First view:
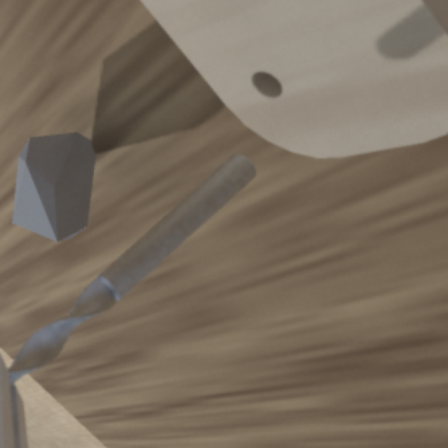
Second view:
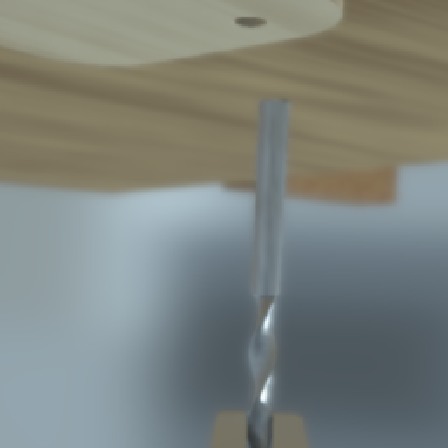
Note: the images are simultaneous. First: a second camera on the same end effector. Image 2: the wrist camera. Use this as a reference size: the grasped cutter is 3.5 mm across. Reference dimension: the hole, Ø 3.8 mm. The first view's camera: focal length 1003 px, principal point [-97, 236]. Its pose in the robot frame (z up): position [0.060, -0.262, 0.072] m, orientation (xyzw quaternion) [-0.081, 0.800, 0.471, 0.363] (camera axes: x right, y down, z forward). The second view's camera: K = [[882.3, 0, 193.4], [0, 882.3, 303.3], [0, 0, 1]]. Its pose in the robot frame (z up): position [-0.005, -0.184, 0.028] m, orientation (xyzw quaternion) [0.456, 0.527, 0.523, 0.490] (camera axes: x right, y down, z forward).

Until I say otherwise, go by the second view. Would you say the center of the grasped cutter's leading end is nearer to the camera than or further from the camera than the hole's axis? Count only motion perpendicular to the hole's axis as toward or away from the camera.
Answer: nearer
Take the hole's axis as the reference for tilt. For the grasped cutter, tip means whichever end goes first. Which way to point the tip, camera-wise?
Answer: Away from the camera.
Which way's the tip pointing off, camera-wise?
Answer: Toward the camera.
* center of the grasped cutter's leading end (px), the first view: [245, 164]
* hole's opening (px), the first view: [266, 85]
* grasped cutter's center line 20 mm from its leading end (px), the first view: [121, 276]
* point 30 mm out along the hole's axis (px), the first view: [113, 266]
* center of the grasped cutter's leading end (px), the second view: [274, 98]
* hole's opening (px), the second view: [249, 22]
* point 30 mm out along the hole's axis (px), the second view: [238, 283]
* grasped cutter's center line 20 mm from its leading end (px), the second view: [266, 275]
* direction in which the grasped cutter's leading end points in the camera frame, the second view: [0.03, -0.98, -0.18]
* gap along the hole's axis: 9.2 mm
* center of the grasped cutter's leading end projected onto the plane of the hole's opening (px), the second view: [277, 15]
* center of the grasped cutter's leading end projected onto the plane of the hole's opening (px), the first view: [289, 111]
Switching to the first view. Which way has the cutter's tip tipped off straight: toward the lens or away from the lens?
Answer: Toward the lens, by 4°.
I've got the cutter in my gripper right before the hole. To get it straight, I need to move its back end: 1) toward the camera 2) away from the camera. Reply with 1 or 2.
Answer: 1
